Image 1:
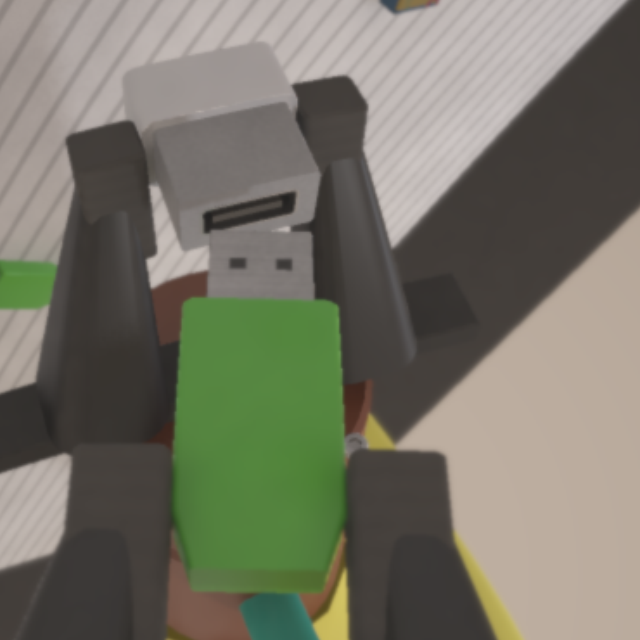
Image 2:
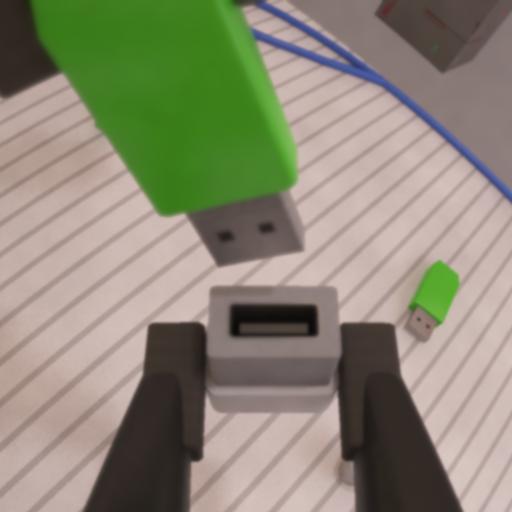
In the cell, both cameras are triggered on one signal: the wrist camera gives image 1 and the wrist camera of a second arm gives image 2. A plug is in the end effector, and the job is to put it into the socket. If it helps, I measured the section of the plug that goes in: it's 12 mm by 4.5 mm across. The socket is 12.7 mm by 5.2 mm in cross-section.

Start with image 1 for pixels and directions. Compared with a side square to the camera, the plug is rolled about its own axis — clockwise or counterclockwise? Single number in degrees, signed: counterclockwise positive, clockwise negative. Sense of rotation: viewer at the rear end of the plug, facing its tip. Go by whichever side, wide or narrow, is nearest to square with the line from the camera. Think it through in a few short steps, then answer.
Across its tip, its midline runs from (210, 241) to (310, 243)
Square to the camera, that would run from (210, 242) to (310, 242)
So it's rolled about 2° clockwise
So: -2
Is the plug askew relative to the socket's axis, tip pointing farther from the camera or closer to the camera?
Farther
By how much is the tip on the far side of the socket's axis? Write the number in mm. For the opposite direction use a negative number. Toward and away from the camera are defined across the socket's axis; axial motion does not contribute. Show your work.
Image 1: tip at (260, 242), socket at (249, 212)
Image 2: tip at (261, 248), socket at (274, 320)
Let g be the gap along the axis, d the offset away from image 1's camera, and s the offset to the right in image 1
s ≈ -0.1 mm
In image 1 it looks 3.9 mm out along the axis: 0.83 g + 0.55 d = 3.9
In image 2 it looks 9.5 mm out along the axis: 0.42 g - 0.86 d + 0.29 s = 9.5
Solving: g = 9.1 mm, d = -6.6 mm
So: -6.6
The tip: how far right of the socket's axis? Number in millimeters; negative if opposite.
-0.1
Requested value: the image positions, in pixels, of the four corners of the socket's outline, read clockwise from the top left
(202, 211), (297, 189), (294, 212), (202, 234)
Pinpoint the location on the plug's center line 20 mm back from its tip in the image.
(259, 374)
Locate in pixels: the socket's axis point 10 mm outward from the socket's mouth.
(274, 272)
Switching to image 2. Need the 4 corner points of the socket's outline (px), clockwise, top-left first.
(229, 304), (317, 304), (319, 337), (228, 337)
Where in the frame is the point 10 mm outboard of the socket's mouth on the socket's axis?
(276, 287)
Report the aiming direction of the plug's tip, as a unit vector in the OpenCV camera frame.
[0.32, 0.47, 0.82]
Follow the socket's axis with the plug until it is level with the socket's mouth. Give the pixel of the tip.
(261, 280)
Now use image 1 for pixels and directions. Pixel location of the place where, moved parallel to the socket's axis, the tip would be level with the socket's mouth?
(237, 185)
